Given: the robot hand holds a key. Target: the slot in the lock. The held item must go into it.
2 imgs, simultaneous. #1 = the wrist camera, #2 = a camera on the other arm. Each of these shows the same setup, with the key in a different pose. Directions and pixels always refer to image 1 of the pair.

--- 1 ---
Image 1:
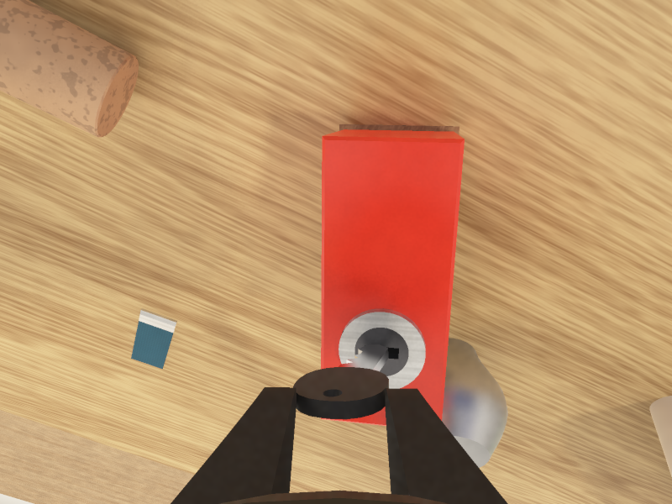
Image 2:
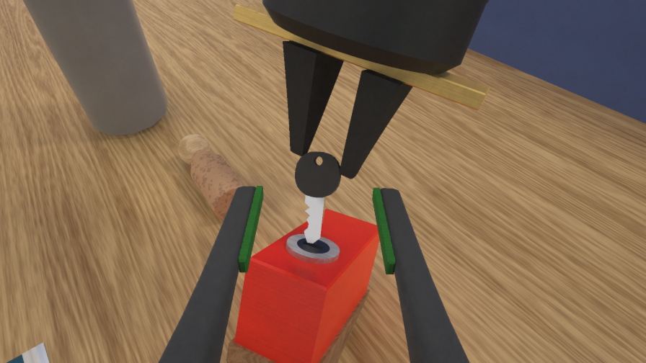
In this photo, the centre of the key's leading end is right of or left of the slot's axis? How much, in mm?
1.9 mm left
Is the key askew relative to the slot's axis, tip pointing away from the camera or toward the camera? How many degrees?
8° away
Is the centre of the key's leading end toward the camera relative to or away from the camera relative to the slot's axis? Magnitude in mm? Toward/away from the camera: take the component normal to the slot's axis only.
0.9 mm toward
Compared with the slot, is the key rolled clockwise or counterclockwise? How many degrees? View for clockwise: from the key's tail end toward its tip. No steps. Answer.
6° counterclockwise
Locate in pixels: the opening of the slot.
[381, 352]
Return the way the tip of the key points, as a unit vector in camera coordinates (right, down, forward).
[0.31, -0.11, 0.94]
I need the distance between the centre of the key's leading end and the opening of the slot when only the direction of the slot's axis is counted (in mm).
0.6

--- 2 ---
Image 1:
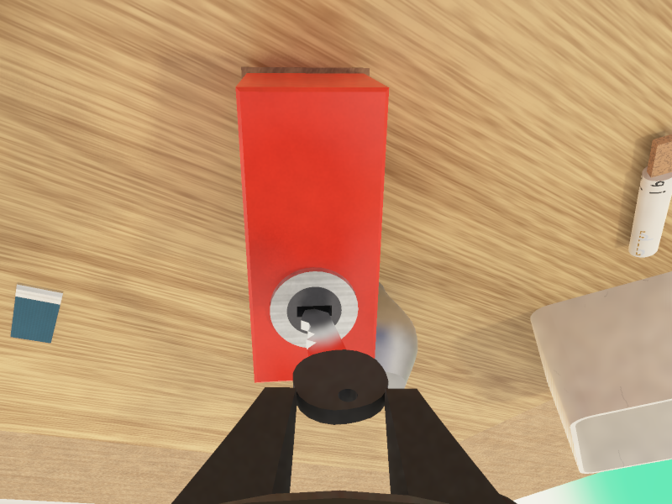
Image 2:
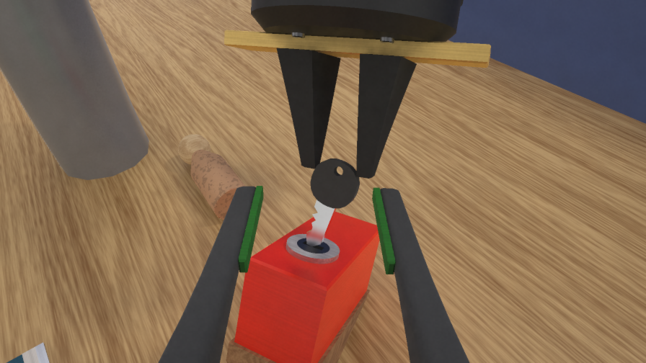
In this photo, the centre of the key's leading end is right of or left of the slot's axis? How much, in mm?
1.3 mm left
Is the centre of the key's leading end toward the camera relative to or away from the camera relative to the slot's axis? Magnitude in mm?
0.4 mm away
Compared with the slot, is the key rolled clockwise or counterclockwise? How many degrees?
1° counterclockwise
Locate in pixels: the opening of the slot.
[314, 311]
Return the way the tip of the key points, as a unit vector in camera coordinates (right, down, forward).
[-0.26, -0.39, 0.88]
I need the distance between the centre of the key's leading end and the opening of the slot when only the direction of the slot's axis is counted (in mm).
0.4
